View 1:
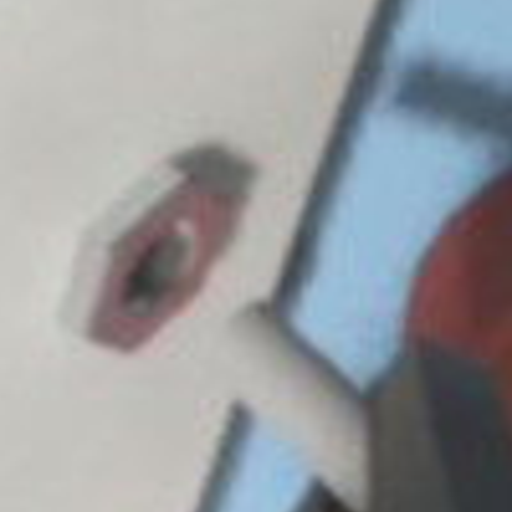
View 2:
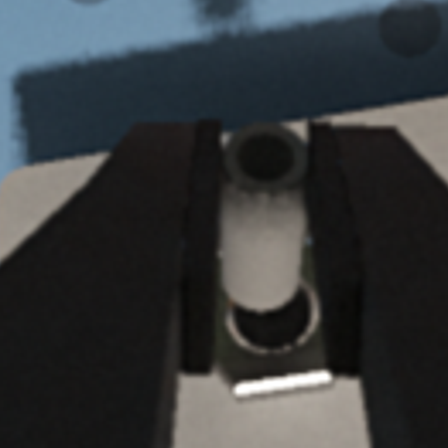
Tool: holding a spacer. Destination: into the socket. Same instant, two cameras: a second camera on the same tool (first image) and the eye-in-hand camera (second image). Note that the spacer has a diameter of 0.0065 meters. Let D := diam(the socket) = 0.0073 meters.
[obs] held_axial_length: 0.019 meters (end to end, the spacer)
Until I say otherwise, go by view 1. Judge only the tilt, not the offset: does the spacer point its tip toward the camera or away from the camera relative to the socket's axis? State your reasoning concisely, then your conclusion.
Tip at (236, 332)
10 mm back along its center line: (332, 425)
If it were straight, that would be at (341, 409)
The difference has a component of 3.3 px away from the camera
At about 5.2 px/mm, that's 3.3 / 5.2 = 0.6 mm
Its tail end leans asin(0.6 / 10) = 3° that way, so its tip points toward the camera
Answer: toward
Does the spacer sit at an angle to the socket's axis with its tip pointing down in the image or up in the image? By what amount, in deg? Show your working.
Tip at (236, 332)
10 mm back along its center line: (332, 425)
If it were straight, that would be at (341, 409)
The difference has a component of 18.2 px down in the image
At about 14.21 px/mm, that's 18.2 / 14.21 = 1.3 mm
Its tail end leans asin(1.3 / 10) = 7° that way, so its tip points up in the image
Answer: up, 7°
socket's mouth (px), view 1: (159, 271)
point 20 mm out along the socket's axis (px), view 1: (365, 423)
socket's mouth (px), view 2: (272, 310)
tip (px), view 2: (260, 275)
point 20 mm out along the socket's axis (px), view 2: (241, 196)
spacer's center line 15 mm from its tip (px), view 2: (264, 182)
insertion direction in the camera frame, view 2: [0.16, 0.57, 0.80]
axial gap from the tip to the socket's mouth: 8.1 mm
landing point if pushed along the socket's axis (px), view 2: (271, 317)
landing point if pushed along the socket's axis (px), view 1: (154, 272)
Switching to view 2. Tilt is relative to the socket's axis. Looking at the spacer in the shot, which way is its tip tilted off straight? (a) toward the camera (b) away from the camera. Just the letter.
b
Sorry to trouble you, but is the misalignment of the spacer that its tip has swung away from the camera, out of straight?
Yes
